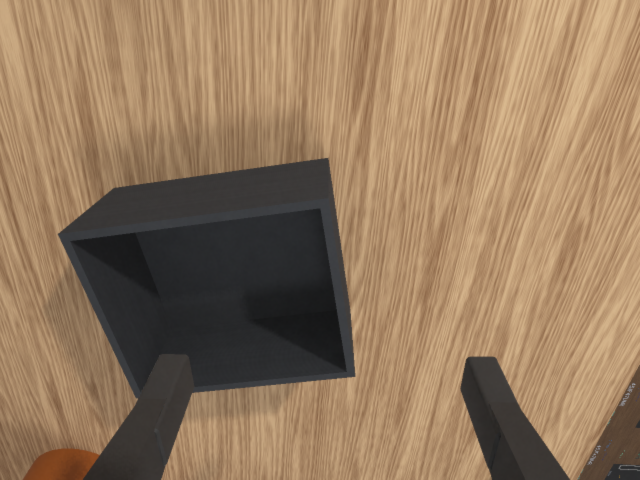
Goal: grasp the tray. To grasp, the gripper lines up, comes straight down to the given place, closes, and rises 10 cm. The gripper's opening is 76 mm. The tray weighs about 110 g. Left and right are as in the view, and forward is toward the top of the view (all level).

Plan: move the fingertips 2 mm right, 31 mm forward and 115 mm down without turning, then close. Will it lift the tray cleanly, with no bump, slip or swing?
No.
